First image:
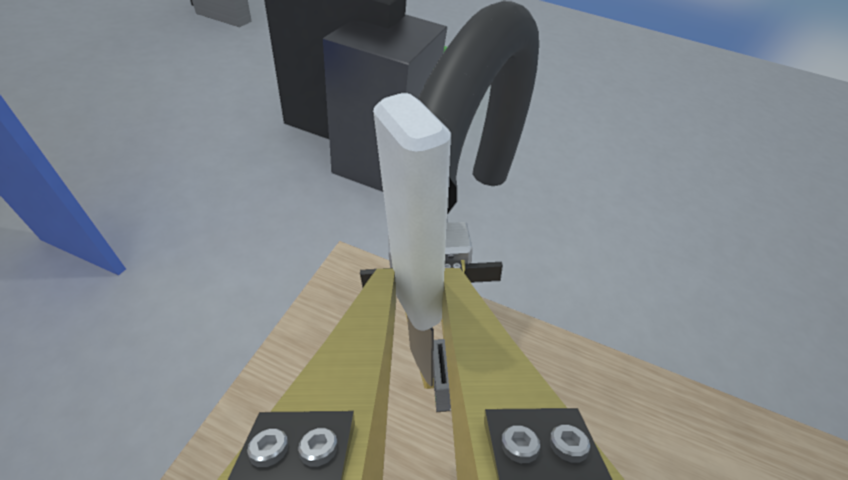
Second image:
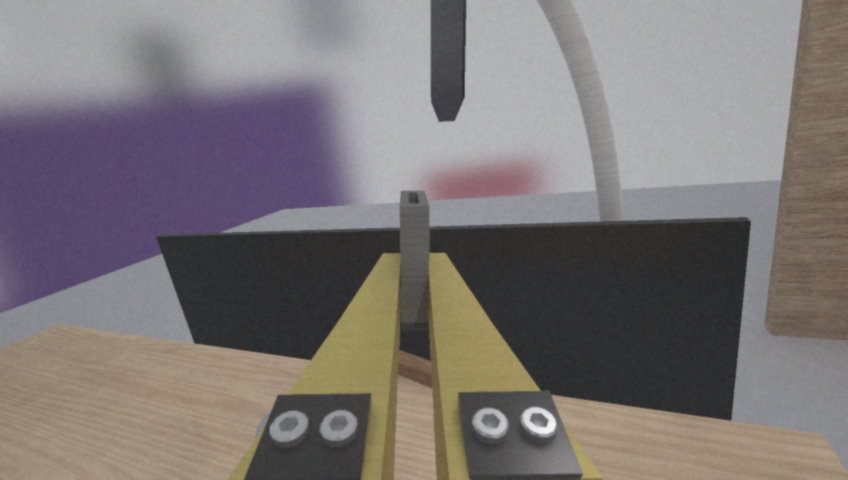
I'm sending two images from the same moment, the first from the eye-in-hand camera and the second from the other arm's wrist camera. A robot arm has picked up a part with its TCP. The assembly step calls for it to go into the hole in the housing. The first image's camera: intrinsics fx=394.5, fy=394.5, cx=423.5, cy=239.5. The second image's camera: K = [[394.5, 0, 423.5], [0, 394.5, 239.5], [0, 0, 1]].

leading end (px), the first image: (421, 372)
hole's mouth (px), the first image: (441, 362)
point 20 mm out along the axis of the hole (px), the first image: (442, 349)
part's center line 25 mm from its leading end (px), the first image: (420, 352)
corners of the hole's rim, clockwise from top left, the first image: (437, 343), (442, 343), (446, 383), (441, 383)
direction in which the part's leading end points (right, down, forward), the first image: [0.01, 0.64, 0.77]
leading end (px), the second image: (446, 121)
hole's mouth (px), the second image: (413, 196)
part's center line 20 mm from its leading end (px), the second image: (446, 66)
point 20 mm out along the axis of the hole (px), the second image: (413, 140)
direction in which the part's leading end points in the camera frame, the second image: [0.01, 0.96, 0.27]
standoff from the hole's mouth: 26.9 mm
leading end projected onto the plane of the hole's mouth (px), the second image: (445, 190)
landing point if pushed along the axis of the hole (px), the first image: (422, 389)

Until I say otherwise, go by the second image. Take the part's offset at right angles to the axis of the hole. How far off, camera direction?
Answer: 16.2 mm too far from the camera.

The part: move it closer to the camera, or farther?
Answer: Closer

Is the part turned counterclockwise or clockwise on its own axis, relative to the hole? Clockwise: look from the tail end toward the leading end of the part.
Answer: counterclockwise

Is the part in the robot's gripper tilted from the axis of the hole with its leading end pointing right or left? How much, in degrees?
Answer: 0°

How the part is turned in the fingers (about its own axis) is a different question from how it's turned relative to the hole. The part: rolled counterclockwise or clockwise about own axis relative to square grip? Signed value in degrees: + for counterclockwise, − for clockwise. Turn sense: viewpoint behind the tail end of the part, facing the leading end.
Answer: 27

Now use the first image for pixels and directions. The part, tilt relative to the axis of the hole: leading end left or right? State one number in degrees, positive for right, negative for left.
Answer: 0
